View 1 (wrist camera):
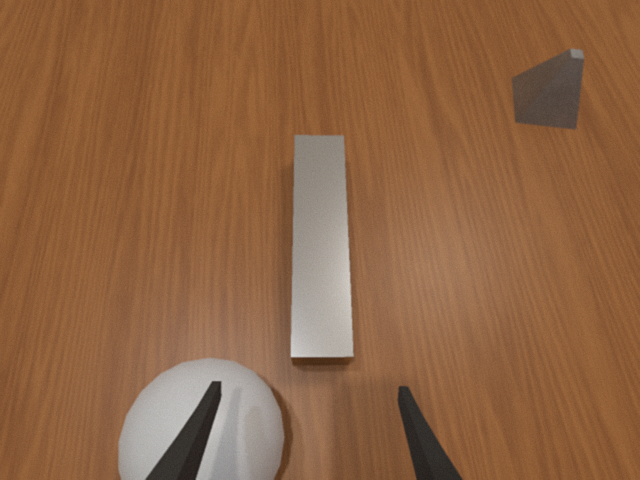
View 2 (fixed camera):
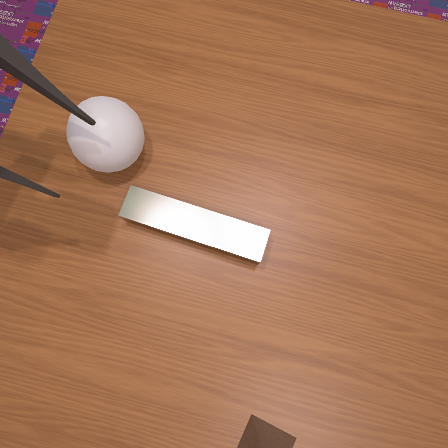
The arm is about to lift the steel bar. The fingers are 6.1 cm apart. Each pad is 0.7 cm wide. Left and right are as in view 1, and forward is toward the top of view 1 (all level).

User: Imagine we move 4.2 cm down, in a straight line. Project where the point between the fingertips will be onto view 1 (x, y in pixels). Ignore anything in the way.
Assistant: [309, 400]

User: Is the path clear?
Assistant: No.
